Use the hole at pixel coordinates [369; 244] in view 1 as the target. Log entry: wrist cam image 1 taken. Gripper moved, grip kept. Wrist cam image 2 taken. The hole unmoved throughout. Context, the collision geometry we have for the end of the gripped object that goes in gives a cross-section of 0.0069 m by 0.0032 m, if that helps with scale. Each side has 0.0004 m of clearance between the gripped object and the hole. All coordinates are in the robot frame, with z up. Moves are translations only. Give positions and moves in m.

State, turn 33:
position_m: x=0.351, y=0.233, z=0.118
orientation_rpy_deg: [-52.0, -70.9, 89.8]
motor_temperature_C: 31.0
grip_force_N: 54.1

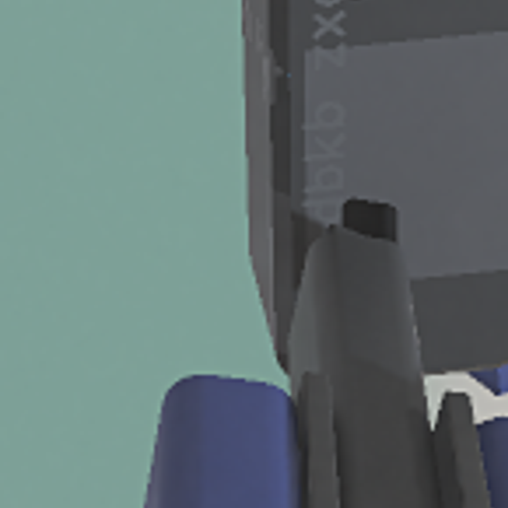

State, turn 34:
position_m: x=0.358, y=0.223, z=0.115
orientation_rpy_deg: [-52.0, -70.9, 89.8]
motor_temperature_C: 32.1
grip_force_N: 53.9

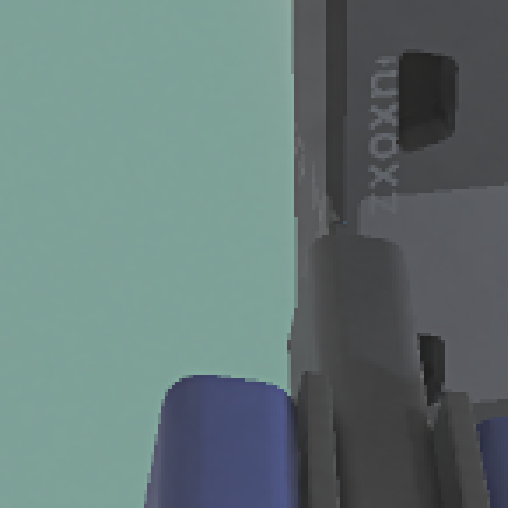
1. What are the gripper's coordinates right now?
x=0.358, y=0.223, z=0.115

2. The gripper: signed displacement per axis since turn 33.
x=0.007, y=-0.010, z=-0.003
